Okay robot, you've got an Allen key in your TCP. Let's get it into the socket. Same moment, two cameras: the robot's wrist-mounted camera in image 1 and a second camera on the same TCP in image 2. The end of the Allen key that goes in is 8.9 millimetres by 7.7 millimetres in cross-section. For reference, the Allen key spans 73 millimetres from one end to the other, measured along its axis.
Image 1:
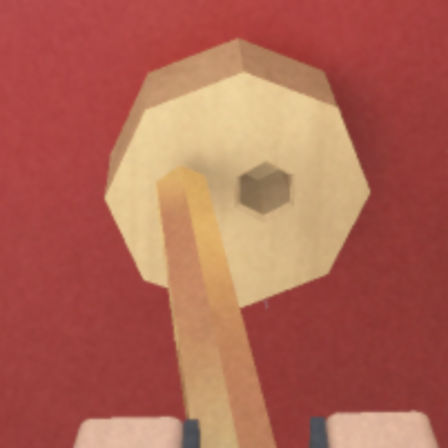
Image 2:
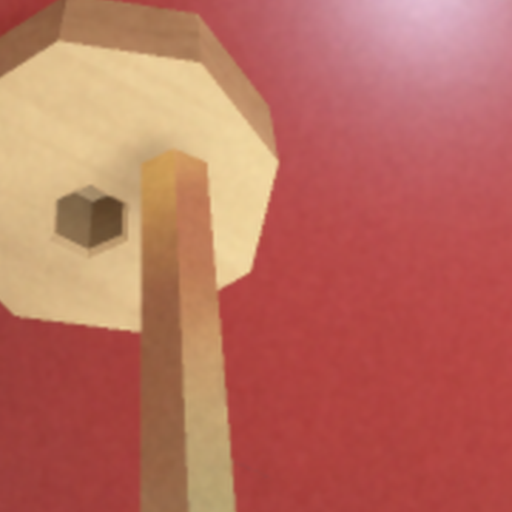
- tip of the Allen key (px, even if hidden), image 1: [180, 190]
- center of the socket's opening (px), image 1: [265, 192]
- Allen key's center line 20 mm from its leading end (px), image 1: [196, 267]
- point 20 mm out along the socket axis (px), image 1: [280, 277]
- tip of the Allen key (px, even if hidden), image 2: [173, 174]
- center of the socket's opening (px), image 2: [88, 221]
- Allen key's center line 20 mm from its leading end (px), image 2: [179, 311]
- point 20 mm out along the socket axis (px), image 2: [75, 339]
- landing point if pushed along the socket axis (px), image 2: [173, 153]
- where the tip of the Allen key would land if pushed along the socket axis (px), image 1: [180, 174]
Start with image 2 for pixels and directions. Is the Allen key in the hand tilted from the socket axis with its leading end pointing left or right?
left
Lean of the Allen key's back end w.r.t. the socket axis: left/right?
right
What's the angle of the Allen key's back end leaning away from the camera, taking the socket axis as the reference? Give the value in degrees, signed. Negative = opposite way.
+7
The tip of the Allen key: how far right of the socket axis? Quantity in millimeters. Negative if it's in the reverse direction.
+10.0
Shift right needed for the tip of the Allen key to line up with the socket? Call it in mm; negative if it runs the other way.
-10.0
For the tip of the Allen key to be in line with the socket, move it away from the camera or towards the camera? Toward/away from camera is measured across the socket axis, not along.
away
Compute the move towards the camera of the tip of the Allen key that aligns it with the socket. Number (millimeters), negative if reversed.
-10.4
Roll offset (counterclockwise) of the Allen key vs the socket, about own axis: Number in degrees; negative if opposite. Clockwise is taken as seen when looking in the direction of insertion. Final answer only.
+3
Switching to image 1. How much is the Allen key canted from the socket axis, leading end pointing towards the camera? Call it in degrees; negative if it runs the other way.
-4
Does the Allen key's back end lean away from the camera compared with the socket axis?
no
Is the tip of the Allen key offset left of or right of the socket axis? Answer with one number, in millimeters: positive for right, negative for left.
-13.5
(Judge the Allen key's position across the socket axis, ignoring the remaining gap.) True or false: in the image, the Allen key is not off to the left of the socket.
False
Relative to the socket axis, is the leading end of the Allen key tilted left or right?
left
